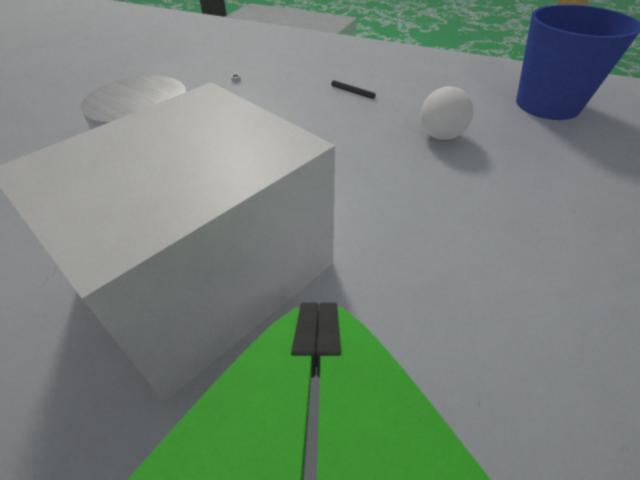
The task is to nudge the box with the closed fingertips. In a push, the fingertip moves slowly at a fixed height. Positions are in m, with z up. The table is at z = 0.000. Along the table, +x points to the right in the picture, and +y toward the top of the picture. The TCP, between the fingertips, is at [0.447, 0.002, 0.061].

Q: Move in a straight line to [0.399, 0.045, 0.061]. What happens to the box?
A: It slides along with almost no turn.

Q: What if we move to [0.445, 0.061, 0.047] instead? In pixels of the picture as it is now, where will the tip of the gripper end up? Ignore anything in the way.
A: [315, 229]

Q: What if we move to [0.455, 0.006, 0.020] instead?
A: [338, 353]
